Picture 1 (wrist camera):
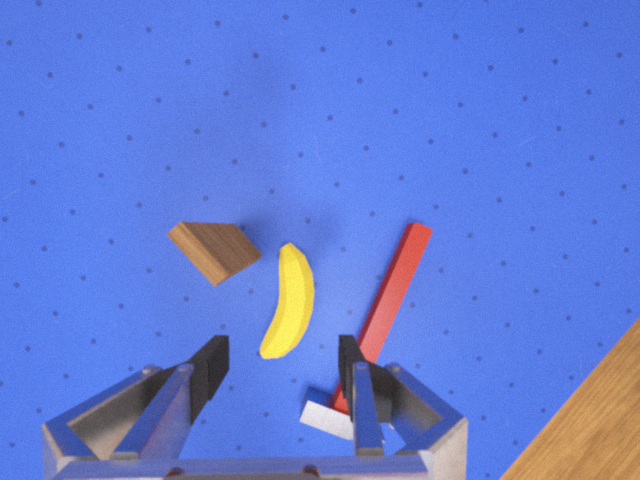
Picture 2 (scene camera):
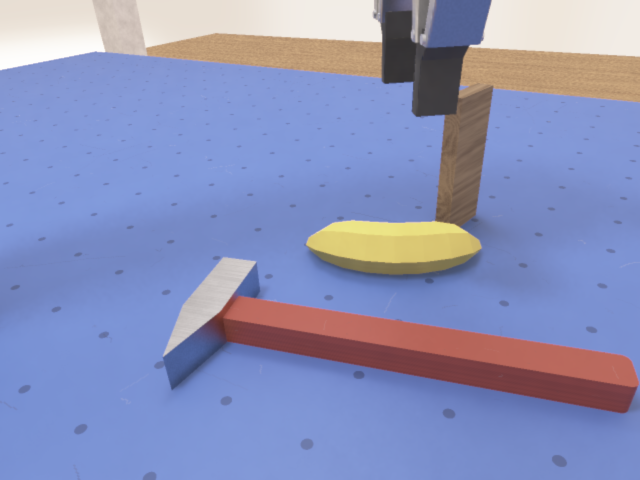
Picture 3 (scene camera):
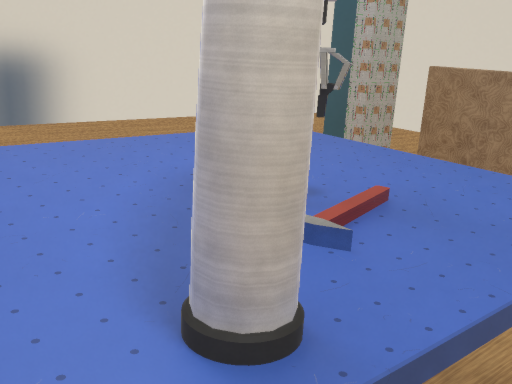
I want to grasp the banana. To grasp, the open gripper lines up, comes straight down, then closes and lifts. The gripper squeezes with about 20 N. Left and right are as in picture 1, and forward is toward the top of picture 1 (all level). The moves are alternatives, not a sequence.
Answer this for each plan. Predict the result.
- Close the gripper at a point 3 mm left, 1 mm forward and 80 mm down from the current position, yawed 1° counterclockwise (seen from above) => The fingers miss it, and close on air.
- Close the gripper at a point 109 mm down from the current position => It's held firmly, and lifts cleanly.
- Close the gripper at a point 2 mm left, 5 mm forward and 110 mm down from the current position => It's held firmly, and lifts cleanly.
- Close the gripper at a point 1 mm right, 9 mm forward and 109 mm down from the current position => It's held firmly, and lifts cleanly.
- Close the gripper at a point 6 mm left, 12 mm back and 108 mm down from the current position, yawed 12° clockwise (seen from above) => It's held firmly, and lifts cleanly.
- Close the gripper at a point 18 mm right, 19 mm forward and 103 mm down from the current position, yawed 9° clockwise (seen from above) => A finger hits the tall wooden block on the way in.
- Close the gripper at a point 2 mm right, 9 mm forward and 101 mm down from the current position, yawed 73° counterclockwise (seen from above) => A finger hits the banana on the way in.
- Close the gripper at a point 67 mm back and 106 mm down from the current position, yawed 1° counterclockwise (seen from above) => A finger hits the banana on the way in.
